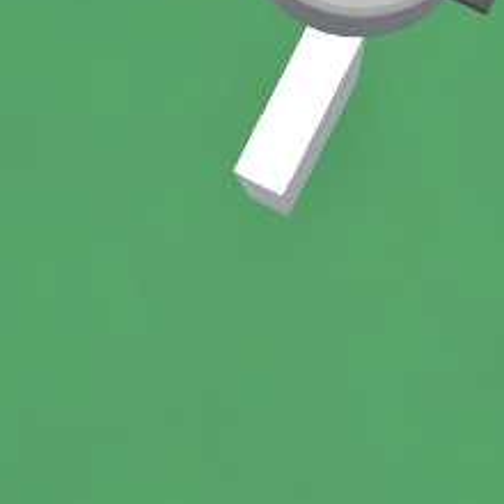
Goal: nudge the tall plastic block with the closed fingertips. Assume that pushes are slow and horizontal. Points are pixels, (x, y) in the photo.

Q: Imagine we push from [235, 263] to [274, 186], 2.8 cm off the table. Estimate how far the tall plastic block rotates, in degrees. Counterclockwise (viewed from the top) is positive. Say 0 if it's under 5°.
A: 0
